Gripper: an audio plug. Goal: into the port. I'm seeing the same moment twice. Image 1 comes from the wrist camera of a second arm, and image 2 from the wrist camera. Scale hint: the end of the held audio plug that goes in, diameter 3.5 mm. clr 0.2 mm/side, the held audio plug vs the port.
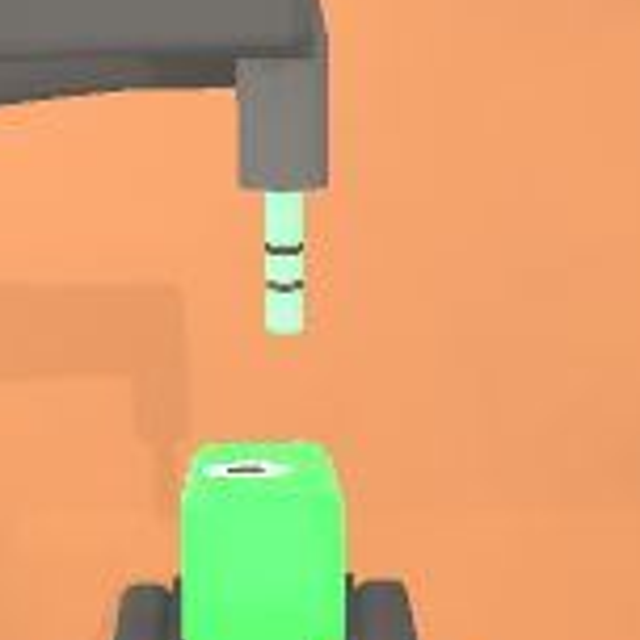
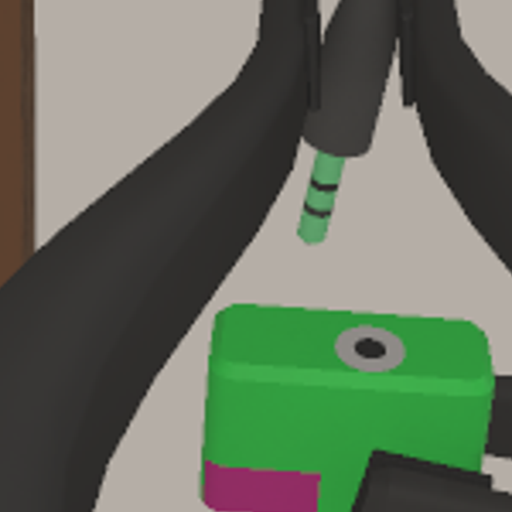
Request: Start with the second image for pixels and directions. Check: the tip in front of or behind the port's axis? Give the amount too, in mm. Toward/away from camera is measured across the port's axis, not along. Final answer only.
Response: Behind, 3 mm
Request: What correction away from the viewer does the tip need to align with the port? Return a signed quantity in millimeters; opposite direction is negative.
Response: -3
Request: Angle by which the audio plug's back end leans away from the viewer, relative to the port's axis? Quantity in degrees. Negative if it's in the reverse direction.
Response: 1
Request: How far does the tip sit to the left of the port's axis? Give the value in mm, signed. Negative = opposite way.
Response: 9
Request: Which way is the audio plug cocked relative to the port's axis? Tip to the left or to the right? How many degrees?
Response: Left, 8 deg
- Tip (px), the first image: (285, 331)
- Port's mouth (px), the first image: (247, 470)
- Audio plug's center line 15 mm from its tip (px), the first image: (283, 174)
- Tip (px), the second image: (310, 238)
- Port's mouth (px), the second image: (370, 348)
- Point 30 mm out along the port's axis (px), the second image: (395, 129)
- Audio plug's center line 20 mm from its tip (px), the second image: (346, 93)
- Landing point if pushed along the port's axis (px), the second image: (301, 323)
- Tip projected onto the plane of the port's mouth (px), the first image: (288, 456)
